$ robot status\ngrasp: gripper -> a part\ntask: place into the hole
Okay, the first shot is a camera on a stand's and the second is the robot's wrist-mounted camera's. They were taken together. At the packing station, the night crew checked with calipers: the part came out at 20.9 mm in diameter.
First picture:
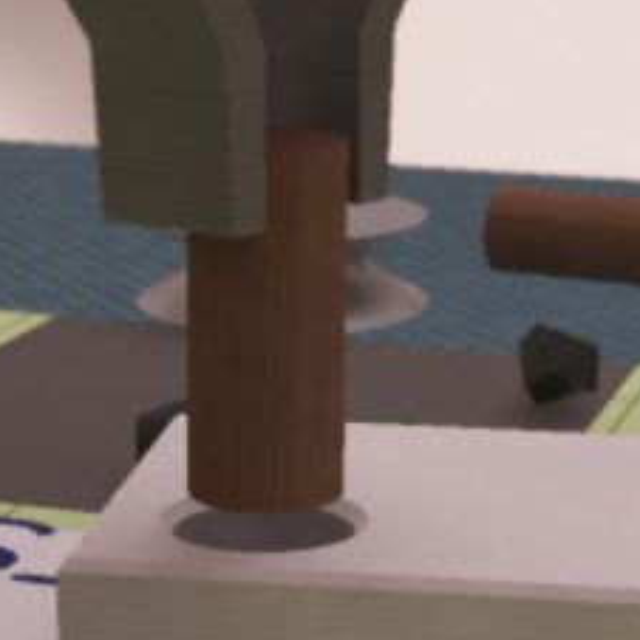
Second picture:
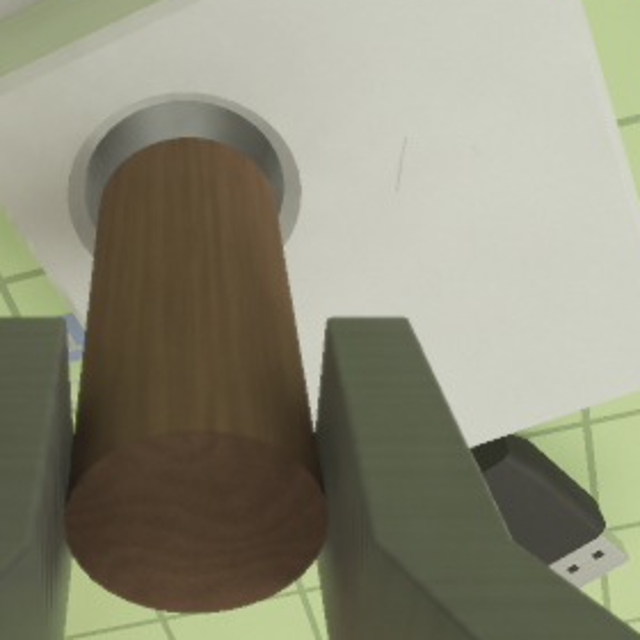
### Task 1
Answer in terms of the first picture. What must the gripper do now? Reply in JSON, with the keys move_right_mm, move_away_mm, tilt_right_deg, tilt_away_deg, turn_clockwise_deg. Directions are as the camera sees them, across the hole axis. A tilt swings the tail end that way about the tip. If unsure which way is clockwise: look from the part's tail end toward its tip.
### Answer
{"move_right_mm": -0.3, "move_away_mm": -0.2, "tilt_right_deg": 0, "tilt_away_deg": 0, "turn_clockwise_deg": 0}
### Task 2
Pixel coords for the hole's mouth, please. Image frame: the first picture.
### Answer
(263, 518)
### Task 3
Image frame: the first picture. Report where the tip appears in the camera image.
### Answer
(265, 489)
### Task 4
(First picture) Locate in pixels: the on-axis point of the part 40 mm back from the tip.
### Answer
(266, 195)
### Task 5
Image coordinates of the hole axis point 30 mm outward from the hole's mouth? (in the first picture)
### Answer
(264, 299)
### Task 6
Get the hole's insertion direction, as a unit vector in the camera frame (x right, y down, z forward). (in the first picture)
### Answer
[-0.01, 0.98, 0.20]
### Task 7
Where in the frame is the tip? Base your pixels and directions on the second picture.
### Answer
(187, 217)
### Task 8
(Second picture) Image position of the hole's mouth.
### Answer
(184, 200)
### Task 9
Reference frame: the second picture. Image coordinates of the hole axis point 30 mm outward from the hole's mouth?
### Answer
(187, 357)
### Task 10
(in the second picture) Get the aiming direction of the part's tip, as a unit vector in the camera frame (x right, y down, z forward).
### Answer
[-0.01, -0.55, 0.84]
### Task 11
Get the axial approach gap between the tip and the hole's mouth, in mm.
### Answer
3.9 mm
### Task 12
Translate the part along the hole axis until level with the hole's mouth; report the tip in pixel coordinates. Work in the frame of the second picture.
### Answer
(187, 200)
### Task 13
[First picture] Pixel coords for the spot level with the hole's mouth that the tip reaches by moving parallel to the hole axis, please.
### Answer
(265, 517)
